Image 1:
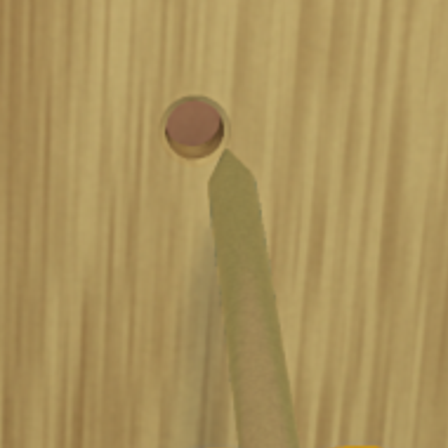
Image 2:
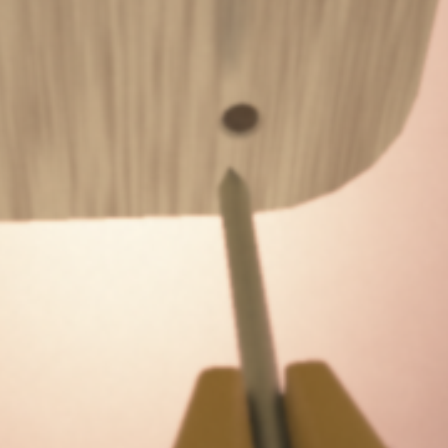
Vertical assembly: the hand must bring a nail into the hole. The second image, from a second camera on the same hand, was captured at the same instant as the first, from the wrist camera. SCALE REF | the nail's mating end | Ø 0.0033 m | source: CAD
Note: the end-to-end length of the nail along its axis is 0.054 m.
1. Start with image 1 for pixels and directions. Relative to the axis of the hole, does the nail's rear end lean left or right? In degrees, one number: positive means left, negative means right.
-0.9
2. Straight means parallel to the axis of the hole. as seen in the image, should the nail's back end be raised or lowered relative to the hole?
it should be raised.
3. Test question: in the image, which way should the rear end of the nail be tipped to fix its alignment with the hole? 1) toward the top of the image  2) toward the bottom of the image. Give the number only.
1
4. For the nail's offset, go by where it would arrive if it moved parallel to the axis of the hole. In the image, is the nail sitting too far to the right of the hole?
Yes
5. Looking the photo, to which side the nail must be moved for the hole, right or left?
Left
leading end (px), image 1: (226, 151)
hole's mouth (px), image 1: (194, 131)
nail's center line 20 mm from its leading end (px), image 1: (249, 307)
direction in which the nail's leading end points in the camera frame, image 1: [-0.03, -0.61, 0.79]
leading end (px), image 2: (230, 168)
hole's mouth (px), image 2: (240, 121)
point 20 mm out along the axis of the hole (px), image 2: (258, 251)
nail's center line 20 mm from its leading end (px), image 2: (244, 264)
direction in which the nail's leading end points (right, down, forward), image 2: [-0.03, -0.61, 0.79]
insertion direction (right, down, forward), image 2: [-0.06, -0.81, 0.59]
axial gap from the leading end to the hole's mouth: 8 mm
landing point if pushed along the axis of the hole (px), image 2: (224, 122)
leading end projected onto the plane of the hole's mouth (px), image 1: (220, 131)
